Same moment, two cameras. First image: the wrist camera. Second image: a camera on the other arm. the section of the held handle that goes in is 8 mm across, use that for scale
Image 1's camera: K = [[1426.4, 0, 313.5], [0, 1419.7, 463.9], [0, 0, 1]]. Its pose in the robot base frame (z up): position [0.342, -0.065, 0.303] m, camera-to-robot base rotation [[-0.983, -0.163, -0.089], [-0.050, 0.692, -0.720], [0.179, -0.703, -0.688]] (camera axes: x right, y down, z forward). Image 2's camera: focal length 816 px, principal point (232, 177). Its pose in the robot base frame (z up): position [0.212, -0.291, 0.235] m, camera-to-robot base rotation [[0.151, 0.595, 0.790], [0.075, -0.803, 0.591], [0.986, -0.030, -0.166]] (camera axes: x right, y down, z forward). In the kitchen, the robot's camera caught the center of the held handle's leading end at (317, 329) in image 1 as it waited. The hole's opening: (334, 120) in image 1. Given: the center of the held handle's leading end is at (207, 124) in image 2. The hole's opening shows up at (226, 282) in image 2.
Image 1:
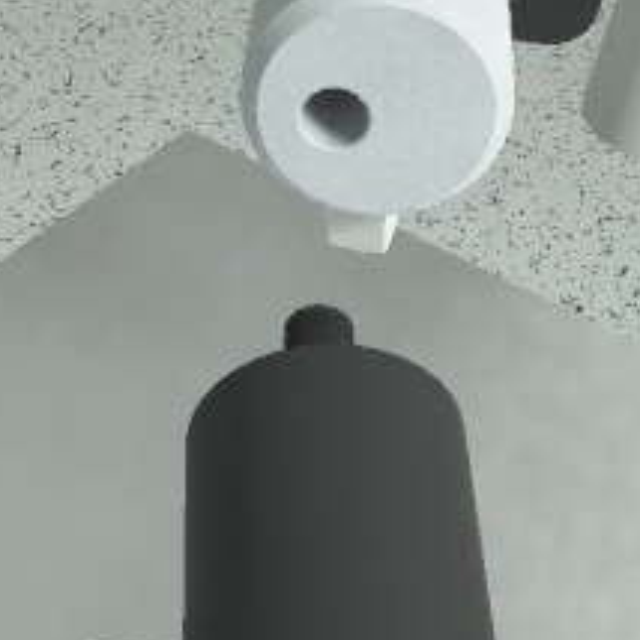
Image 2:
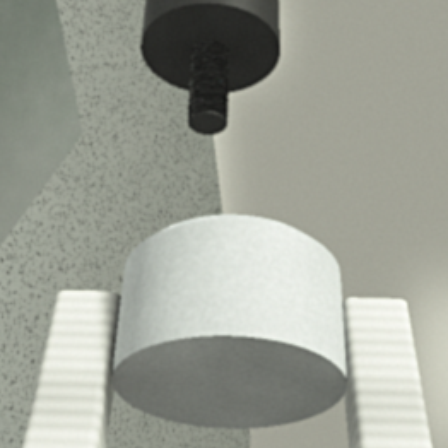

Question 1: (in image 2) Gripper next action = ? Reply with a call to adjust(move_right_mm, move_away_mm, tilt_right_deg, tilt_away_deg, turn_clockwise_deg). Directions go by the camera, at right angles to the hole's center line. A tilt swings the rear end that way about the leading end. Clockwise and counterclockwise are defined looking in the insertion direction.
adjust(4.5, -0.1, 0, 6, 0)

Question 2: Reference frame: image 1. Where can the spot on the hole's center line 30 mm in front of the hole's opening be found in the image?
(321, 271)

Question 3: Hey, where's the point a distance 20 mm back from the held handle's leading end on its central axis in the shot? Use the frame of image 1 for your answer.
(326, 459)

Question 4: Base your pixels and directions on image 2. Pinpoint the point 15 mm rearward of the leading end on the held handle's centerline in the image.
(210, 63)

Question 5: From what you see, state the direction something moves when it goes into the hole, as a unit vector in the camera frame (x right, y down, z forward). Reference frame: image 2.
[-0.02, 0.80, -0.60]

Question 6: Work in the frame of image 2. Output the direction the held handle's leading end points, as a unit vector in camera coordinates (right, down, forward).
[-0.02, 0.86, -0.52]

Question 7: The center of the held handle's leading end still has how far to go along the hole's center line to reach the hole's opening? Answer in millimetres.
35 mm

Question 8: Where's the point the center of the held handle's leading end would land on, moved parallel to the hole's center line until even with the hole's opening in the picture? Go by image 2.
(199, 281)

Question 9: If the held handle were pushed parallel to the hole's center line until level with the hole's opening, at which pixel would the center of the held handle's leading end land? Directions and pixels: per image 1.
(333, 150)
